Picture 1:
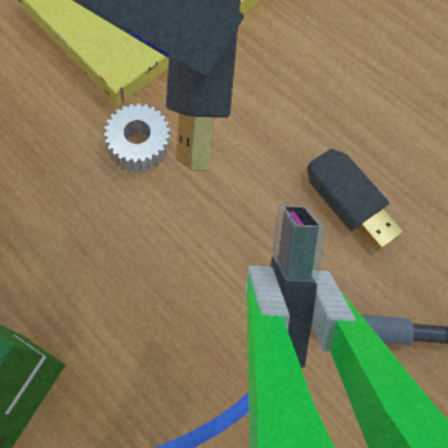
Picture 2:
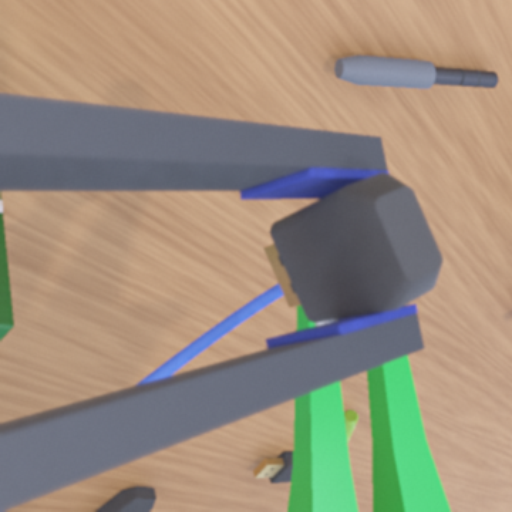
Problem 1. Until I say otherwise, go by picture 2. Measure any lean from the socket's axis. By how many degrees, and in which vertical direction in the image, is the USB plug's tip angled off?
4° down
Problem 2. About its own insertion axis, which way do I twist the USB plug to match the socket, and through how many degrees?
Clockwise, through 14 degrees.
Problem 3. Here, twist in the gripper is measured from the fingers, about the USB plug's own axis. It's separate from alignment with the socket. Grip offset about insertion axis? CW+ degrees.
-14°
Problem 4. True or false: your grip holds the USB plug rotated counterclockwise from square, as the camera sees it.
True
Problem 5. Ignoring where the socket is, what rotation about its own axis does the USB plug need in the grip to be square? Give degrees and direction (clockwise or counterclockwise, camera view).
14° clockwise
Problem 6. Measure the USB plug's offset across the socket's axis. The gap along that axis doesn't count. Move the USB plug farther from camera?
Yes
